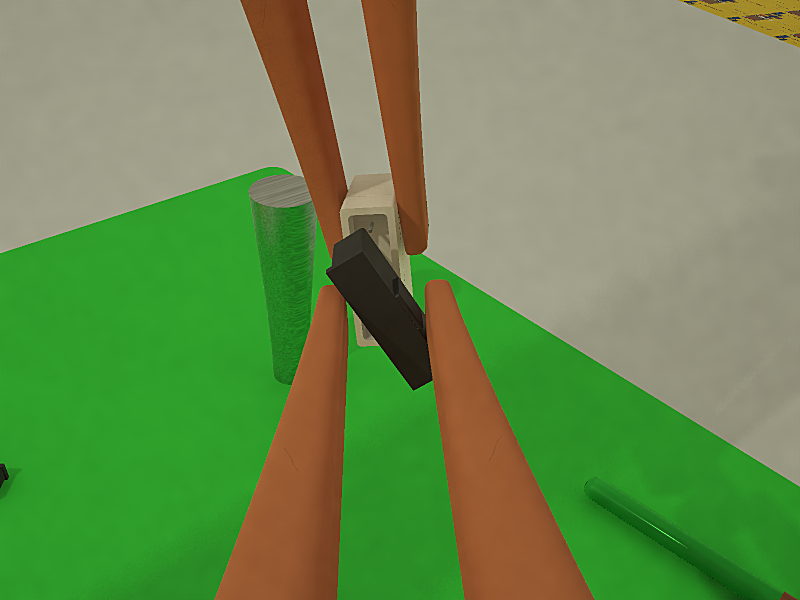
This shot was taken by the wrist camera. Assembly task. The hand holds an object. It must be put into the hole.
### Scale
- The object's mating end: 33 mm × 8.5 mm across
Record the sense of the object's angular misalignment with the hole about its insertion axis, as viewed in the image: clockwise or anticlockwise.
anticlockwise

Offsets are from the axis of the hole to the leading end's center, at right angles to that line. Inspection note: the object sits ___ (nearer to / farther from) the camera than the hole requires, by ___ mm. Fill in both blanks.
Nearer to, 1.2 mm

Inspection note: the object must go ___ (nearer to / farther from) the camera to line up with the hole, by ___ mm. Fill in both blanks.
Farther from, 1.2 mm

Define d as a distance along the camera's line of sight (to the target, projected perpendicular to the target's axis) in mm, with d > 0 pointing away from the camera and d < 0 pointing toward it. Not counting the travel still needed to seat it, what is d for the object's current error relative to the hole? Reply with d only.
-1.2

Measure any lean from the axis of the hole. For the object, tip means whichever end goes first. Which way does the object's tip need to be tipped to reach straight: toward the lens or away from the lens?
Toward the lens, by 3°.

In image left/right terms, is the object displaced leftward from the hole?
No

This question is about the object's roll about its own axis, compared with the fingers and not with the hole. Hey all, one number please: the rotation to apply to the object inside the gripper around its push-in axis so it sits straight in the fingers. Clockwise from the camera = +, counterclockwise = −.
30°

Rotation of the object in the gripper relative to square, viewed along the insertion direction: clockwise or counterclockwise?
Counterclockwise

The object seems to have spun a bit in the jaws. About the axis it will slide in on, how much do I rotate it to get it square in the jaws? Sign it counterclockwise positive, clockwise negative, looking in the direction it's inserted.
-30°

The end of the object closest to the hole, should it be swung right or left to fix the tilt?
It should be swung right.
